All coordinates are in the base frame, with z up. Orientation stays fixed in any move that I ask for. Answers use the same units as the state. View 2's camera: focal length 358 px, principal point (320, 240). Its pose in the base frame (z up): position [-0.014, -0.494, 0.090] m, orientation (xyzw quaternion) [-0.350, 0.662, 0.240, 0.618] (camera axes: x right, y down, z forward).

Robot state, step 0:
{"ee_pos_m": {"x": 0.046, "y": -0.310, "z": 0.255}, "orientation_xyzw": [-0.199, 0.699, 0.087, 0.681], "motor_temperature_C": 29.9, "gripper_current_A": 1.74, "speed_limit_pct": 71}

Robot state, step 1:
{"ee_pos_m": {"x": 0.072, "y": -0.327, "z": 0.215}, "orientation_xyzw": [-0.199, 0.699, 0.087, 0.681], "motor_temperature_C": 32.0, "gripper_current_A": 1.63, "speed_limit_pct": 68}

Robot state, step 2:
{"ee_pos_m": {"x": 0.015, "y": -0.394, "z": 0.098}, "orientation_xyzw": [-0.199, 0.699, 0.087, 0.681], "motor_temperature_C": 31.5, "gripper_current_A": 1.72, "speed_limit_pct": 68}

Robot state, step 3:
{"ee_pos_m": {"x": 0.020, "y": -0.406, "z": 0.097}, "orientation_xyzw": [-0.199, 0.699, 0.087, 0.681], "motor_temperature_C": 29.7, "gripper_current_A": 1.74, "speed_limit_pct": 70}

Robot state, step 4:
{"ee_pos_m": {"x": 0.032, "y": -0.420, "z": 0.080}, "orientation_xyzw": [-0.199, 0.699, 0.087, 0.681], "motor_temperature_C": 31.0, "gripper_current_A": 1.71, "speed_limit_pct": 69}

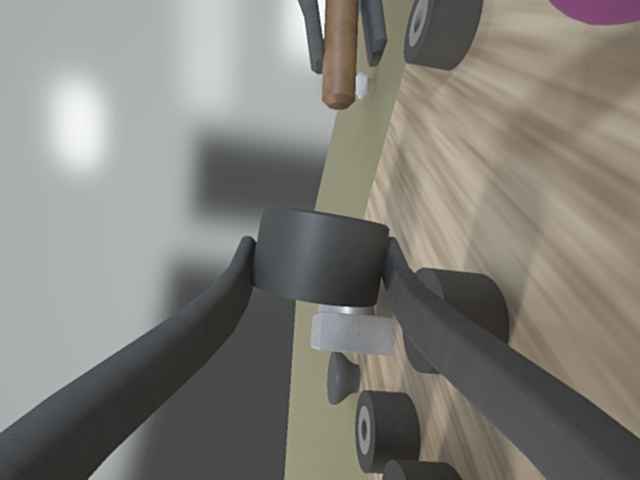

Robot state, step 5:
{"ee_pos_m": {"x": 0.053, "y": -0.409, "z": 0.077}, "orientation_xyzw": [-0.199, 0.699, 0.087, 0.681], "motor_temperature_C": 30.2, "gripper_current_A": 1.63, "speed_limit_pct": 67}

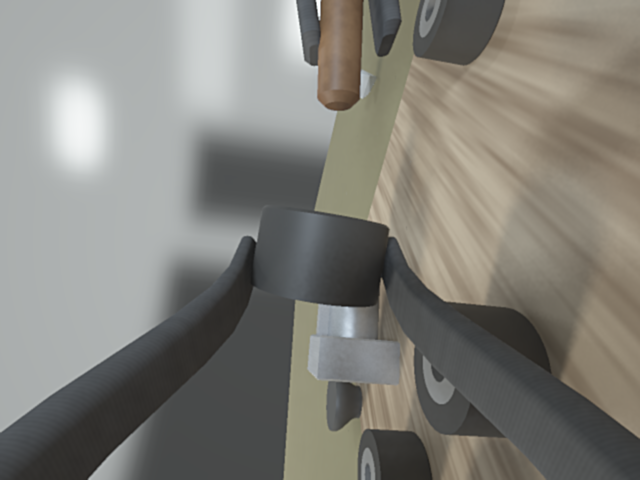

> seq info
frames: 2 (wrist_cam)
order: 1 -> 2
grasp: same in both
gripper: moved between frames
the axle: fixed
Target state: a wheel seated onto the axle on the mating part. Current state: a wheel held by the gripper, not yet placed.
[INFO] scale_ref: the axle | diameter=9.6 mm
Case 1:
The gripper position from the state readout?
{"x": 0.053, "y": -0.409, "z": 0.077}
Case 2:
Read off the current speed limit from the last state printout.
67%
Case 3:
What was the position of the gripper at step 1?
{"x": 0.072, "y": -0.327, "z": 0.215}
